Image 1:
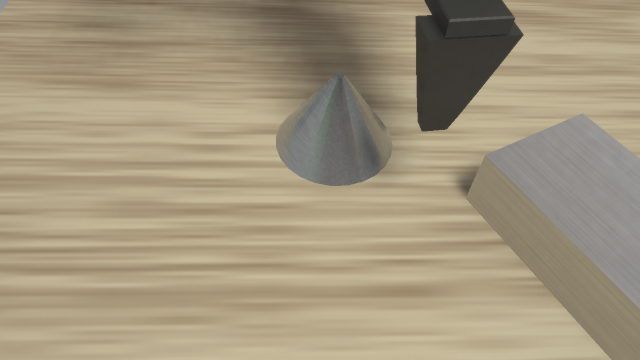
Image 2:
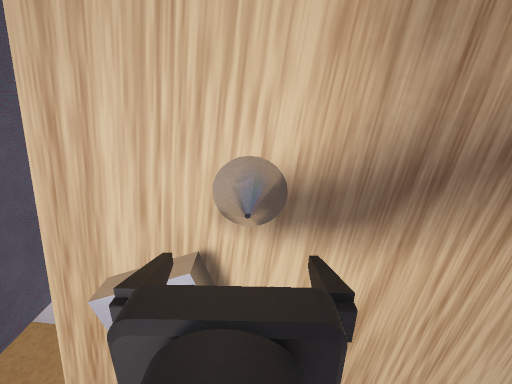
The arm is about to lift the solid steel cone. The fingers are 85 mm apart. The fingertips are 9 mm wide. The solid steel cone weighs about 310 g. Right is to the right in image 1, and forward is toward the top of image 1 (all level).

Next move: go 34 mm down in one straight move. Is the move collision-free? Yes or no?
Yes
